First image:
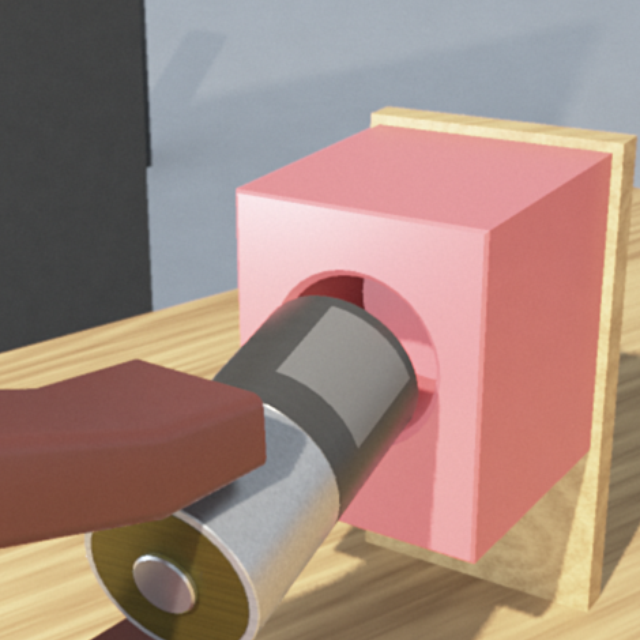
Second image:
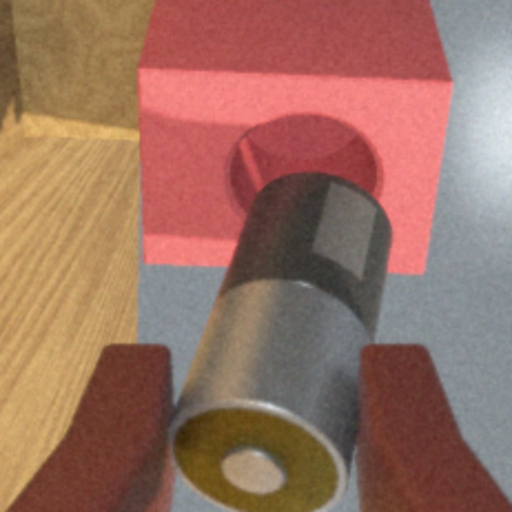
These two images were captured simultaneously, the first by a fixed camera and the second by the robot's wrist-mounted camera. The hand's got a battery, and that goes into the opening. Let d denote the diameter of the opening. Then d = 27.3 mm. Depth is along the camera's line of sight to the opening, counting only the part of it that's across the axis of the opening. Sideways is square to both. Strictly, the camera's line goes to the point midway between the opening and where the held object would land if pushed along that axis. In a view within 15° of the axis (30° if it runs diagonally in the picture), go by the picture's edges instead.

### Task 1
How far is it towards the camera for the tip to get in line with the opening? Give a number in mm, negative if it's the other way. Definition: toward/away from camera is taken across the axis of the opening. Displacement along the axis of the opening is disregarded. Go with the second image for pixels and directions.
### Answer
3
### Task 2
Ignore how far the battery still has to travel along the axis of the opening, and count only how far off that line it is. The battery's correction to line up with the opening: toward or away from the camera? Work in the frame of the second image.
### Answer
Toward
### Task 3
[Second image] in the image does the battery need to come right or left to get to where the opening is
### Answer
left
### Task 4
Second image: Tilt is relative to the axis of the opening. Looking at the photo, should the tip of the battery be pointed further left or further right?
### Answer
It should be pointed further left.
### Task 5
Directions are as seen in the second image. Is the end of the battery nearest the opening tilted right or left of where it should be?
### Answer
right
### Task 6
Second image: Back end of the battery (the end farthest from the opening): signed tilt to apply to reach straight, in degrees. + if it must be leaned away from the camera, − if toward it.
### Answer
-3°
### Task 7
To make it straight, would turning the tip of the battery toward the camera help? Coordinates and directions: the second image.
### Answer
No
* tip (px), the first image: (337, 369)
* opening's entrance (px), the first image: (353, 360)
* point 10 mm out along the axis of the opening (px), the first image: (320, 382)
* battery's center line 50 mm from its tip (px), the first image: (167, 580)
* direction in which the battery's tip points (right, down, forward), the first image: [0.54, -0.51, 0.67]
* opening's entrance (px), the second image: (303, 180)
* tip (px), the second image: (320, 228)
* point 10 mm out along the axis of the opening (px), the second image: (304, 213)
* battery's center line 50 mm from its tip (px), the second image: (254, 465)
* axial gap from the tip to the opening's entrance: 10 mm
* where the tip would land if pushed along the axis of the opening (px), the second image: (318, 195)
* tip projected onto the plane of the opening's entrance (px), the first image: (371, 346)
